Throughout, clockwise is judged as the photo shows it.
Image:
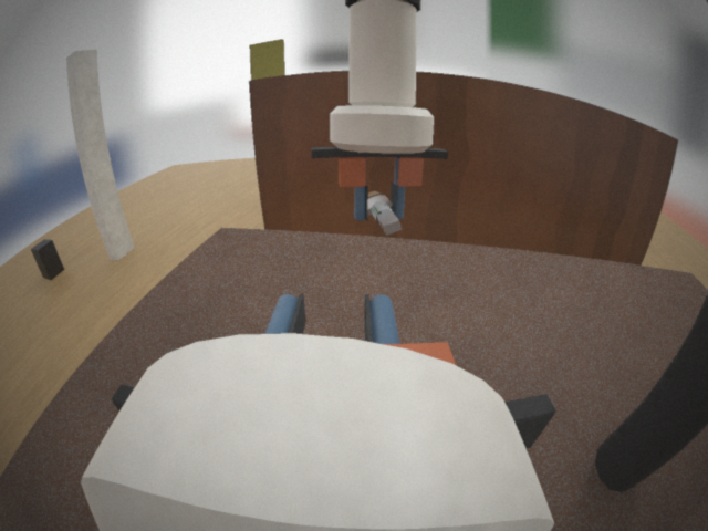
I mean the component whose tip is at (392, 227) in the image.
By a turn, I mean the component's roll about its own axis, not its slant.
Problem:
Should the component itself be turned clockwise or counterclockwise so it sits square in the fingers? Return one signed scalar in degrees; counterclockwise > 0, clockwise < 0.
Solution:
-20
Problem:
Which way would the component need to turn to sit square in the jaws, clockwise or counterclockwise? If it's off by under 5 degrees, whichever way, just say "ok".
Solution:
clockwise
